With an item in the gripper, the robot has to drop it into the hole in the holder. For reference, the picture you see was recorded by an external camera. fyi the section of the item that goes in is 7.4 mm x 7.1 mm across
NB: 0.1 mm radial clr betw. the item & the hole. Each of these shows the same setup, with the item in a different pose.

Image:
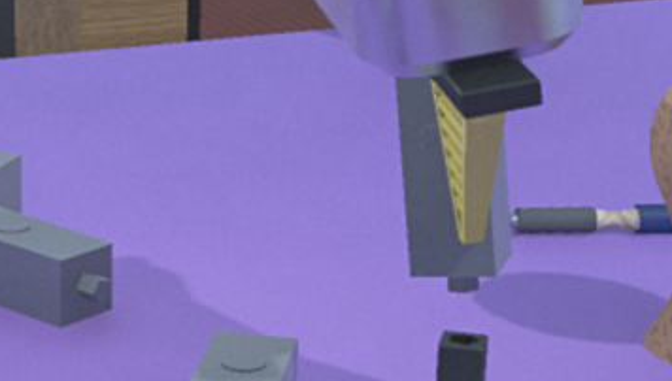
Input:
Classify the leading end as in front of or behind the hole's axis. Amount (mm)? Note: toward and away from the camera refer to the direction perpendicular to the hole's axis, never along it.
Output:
2 mm behind

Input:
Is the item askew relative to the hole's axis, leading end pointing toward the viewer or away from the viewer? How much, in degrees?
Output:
3° toward

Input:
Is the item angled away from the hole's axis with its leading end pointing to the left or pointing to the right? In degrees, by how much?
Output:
7° right

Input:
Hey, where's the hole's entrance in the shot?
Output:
(463,339)

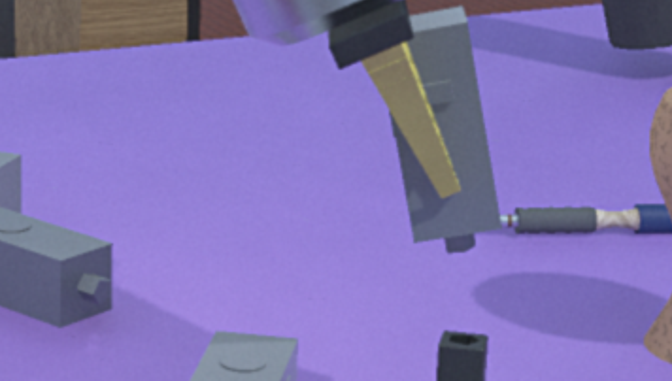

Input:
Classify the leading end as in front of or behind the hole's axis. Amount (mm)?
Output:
5 mm in front

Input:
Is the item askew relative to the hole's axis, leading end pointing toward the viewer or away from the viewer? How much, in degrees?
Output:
2° toward

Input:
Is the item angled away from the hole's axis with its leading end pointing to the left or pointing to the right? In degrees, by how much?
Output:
13° right

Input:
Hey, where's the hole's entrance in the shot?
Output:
(463,339)

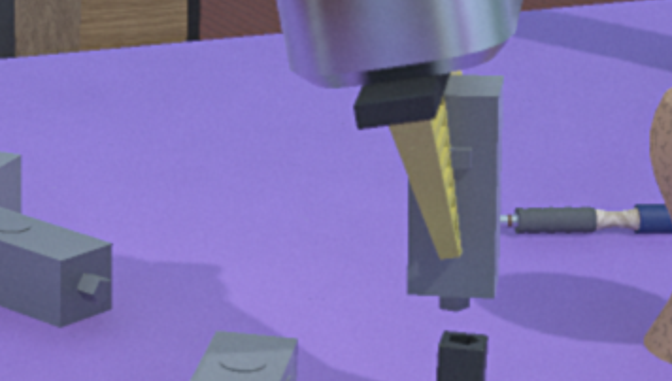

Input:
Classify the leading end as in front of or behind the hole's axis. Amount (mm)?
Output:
2 mm behind

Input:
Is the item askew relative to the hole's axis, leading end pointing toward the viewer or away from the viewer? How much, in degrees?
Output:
0°

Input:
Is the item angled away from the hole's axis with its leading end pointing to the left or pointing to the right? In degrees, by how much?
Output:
2° right

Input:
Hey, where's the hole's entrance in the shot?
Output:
(463,339)
